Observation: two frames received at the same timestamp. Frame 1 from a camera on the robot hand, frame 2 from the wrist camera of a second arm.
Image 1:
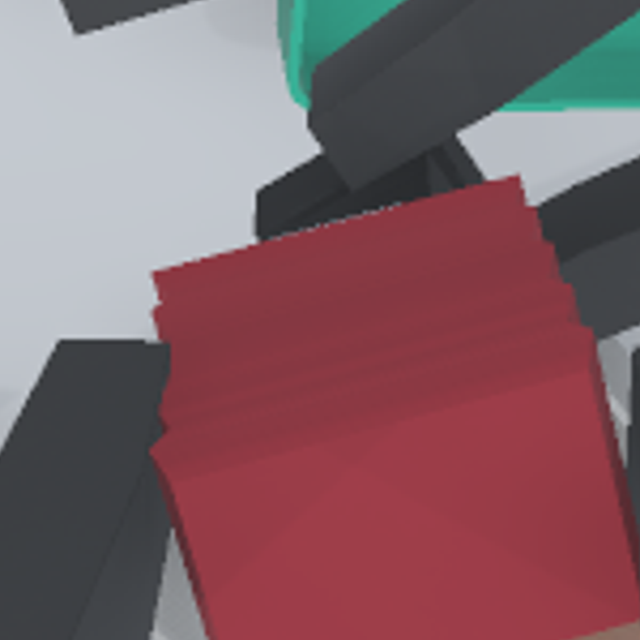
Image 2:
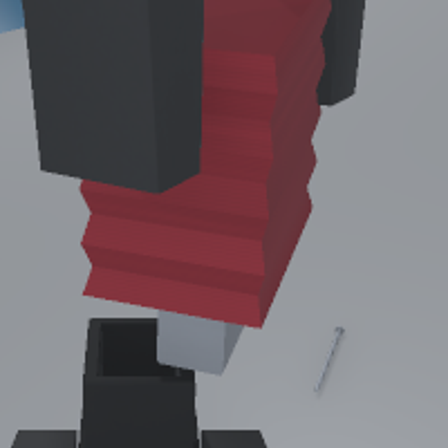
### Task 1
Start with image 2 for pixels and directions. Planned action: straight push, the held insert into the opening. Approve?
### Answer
Not yet. Swing the held insert's back end 6.0° away from the camera, pivoting on its tip. Roll it 19.1° counterclockwise, as seen from its back end. Shift the held insert 9.4 mm left. Then push it straight in.
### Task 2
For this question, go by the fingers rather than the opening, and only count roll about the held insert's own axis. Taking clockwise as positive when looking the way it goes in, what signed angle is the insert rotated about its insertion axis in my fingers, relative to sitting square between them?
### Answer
-13.8°
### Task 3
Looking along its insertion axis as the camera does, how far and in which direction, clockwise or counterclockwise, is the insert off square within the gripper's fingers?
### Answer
It's 13.8° counterclockwise off square in the fingers.
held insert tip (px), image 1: (349,261)
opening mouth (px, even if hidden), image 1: (391,331)
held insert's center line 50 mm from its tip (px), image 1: (413,548)
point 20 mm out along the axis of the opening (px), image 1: (397,443)
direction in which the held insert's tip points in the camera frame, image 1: [-0.12, -0.27, 0.96]
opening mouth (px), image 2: (139,348)
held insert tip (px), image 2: (202,344)
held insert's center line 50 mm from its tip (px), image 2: (214,11)
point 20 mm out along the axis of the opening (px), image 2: (139,223)
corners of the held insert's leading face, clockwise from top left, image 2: (185,315), (243,326), (221,375), (159,363)
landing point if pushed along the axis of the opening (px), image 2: (202,351)
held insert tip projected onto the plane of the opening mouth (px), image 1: (349,256)
